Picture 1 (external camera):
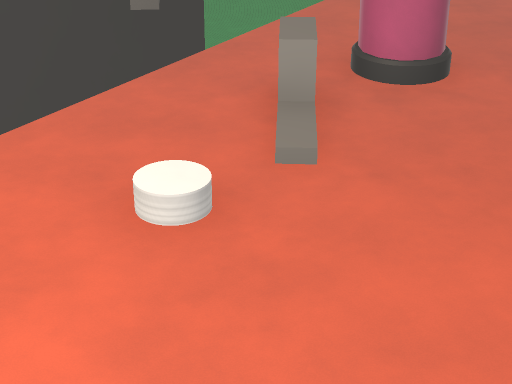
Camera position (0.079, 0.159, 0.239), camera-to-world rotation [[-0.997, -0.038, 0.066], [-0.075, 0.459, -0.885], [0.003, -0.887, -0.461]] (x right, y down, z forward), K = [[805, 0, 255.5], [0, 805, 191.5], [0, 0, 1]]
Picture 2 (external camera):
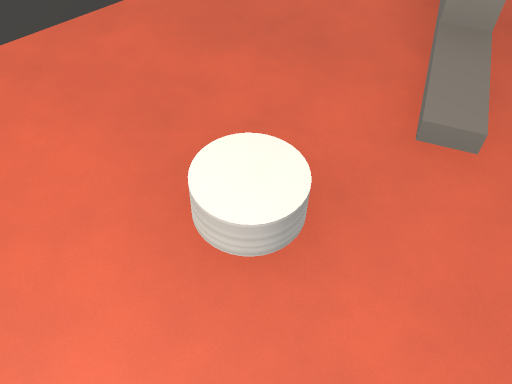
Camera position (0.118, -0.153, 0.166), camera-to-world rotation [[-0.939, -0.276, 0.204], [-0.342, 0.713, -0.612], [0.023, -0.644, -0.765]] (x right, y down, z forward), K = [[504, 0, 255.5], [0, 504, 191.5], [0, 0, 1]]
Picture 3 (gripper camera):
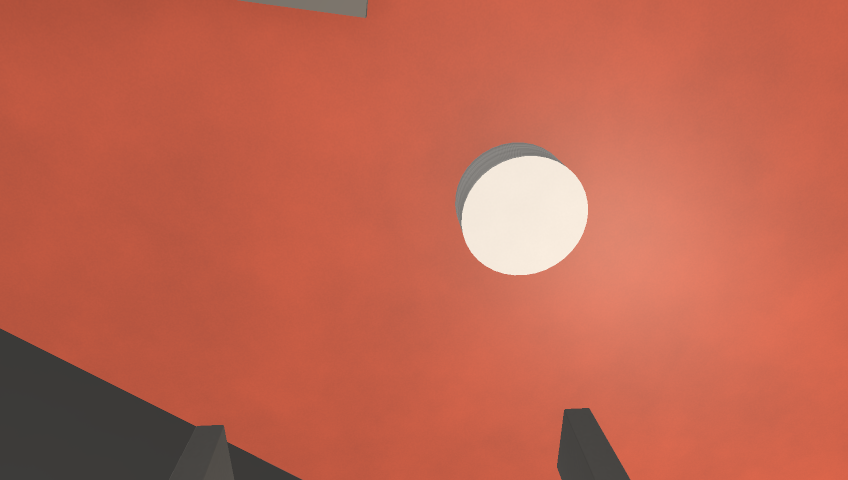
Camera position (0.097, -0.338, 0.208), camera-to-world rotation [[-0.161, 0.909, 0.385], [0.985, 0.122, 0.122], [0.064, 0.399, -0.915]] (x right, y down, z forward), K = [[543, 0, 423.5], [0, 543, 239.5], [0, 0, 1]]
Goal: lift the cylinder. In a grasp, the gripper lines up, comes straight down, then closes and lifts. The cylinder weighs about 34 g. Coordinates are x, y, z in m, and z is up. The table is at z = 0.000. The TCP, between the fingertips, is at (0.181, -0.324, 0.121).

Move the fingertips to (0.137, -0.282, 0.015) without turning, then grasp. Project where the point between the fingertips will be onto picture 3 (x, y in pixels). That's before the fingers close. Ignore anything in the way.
(521, 147)

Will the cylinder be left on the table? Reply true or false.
true
